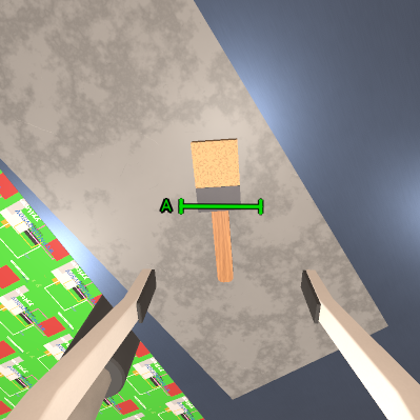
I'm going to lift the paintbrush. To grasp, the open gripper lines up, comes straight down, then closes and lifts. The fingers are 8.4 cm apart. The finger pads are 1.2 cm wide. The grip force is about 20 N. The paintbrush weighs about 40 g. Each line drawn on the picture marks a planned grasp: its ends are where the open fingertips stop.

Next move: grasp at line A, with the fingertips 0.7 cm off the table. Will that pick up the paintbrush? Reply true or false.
true
